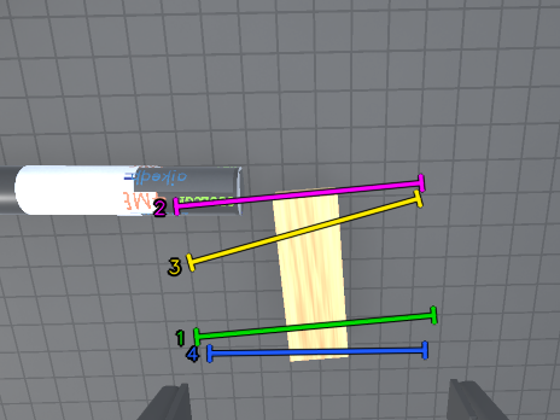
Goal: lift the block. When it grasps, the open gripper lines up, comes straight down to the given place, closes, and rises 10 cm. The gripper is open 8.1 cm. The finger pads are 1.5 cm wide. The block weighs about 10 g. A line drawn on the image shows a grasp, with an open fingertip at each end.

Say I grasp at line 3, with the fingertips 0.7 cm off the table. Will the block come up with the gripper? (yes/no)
yes
